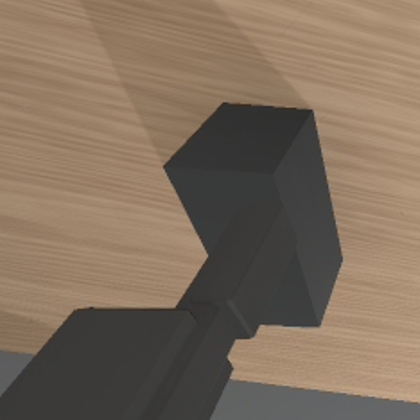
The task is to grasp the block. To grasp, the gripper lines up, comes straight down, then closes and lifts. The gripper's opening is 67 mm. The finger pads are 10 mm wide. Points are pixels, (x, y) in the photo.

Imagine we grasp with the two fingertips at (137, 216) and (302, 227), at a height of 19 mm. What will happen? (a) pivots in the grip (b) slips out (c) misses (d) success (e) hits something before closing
e
